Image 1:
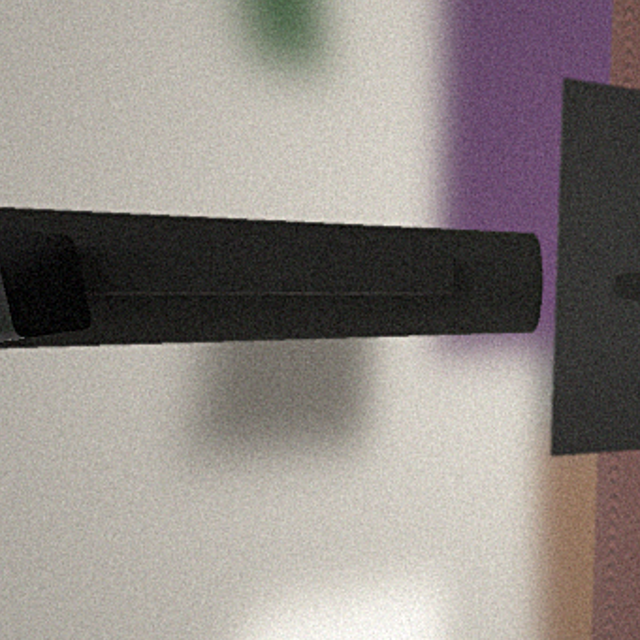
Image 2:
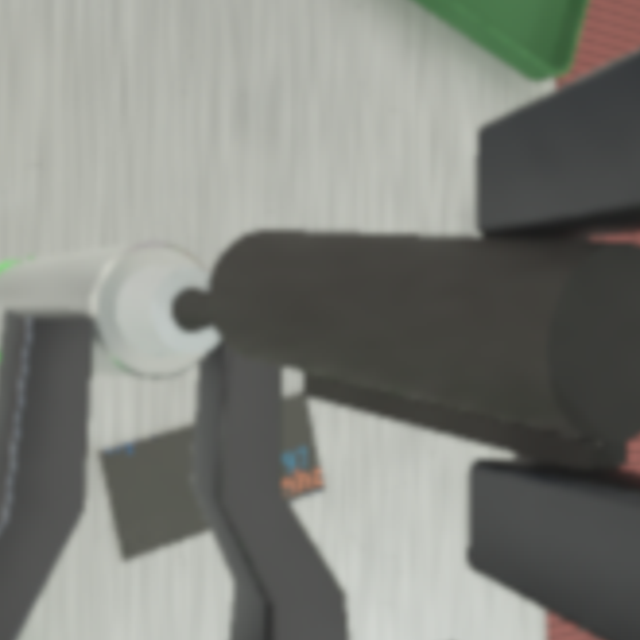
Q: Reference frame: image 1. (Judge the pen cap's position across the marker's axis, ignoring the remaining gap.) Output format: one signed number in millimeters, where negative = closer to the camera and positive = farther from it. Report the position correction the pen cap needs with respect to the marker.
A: -1.5
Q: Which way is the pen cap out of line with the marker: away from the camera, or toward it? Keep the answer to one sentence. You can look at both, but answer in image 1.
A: It is out of line away from the camera.
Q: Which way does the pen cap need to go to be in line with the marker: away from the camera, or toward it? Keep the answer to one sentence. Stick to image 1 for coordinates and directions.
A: It needs to go toward the camera.
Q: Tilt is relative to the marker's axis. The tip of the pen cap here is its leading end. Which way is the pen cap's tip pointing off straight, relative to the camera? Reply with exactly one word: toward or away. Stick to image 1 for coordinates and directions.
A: away
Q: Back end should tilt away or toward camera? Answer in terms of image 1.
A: away
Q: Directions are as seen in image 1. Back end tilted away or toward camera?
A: toward
